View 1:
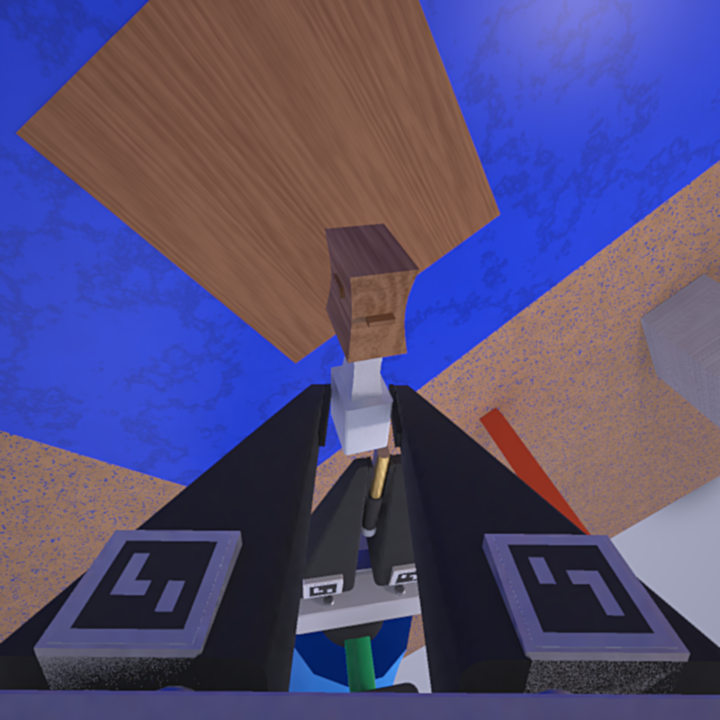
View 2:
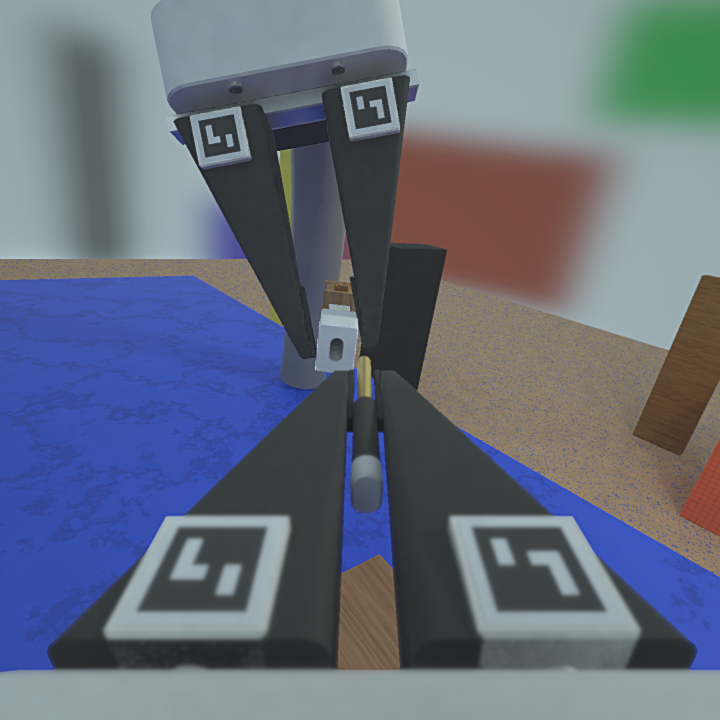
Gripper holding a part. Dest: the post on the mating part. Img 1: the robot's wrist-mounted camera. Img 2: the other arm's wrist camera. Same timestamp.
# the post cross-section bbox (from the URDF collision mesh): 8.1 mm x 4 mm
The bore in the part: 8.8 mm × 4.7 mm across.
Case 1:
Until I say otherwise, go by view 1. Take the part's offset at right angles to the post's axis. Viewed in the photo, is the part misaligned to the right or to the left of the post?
Left
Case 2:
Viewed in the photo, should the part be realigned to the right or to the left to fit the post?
Right
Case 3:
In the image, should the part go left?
No
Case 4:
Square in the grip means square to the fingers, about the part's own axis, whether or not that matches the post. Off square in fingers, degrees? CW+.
-17°
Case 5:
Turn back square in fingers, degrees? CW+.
+17°
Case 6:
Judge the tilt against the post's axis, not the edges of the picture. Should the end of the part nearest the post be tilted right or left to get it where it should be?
left
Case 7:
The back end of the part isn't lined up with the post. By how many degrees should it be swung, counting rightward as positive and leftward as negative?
+3°
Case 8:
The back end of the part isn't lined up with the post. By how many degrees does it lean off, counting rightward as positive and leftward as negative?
-3°
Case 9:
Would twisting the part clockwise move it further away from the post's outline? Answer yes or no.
No
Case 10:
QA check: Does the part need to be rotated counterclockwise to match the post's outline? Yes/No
No
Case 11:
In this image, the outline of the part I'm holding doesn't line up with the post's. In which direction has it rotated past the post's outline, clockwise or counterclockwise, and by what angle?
Counterclockwise, 7°.
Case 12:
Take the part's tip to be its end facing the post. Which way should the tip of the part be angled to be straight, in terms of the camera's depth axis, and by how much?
Away from the camera, 2°
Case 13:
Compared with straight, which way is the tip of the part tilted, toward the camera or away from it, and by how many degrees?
Toward the camera, 2°
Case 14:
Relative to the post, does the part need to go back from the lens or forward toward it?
Back from the lens, 3.5 mm.
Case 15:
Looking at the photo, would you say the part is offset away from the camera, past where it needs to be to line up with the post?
No
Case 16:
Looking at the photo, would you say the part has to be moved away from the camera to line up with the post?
Yes
